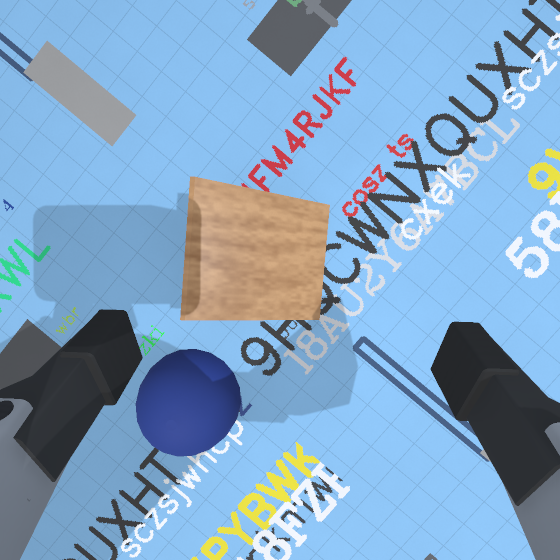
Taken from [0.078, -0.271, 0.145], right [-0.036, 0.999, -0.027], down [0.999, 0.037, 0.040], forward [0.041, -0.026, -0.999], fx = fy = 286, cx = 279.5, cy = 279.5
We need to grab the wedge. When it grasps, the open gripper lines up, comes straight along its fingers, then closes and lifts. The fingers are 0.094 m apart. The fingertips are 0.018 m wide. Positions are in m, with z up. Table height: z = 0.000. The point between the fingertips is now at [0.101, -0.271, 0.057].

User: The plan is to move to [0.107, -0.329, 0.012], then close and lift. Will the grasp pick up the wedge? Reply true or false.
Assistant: false

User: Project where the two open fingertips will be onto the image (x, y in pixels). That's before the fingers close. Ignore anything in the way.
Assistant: [66, 320] and [262, 327]
